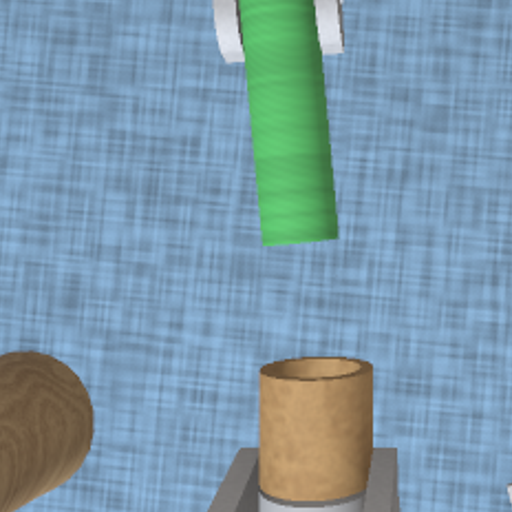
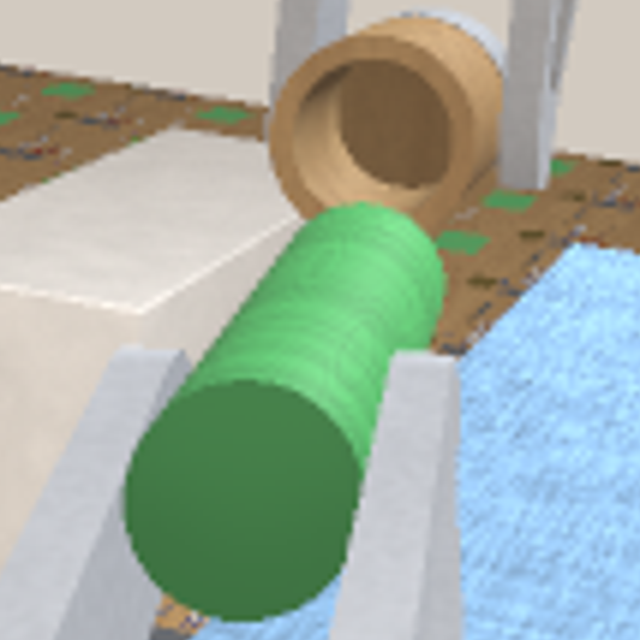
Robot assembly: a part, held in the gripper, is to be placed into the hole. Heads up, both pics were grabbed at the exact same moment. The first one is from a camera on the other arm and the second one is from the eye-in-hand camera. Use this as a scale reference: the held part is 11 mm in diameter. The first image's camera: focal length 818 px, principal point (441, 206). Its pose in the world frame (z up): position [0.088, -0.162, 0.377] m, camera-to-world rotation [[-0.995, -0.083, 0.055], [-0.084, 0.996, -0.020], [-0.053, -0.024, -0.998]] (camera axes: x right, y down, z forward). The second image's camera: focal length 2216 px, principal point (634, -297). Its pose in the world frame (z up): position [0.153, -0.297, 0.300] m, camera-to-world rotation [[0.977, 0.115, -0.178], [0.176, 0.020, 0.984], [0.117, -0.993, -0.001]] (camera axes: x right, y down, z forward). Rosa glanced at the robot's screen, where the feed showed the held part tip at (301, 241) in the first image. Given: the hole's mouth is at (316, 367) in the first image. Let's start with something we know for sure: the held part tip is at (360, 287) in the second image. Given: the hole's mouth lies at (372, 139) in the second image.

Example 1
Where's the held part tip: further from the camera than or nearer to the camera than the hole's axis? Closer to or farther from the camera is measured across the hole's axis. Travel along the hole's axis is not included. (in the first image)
further
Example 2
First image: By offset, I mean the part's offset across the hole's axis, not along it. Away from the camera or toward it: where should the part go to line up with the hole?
Toward it
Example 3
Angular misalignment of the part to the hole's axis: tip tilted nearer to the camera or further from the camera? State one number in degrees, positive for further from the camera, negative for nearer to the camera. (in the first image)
-1
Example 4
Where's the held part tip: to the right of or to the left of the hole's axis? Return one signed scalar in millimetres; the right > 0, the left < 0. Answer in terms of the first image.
-2.1
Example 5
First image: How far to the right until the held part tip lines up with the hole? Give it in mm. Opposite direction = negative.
+2.1
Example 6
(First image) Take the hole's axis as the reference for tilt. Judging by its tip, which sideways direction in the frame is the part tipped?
Right
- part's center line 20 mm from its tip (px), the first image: (288, 103)
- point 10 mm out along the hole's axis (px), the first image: (316, 294)
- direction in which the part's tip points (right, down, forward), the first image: [0.09, 1.00, 0.01]
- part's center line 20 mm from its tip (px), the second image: (316, 366)
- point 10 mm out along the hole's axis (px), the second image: (342, 160)
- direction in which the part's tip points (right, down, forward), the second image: [0.00, 0.04, 1.00]
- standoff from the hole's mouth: 16.7 mm
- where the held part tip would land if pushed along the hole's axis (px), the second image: (409, 238)
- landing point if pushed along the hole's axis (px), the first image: (301, 357)
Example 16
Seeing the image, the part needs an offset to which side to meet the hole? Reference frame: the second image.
The left
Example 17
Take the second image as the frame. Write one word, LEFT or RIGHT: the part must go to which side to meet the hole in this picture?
LEFT
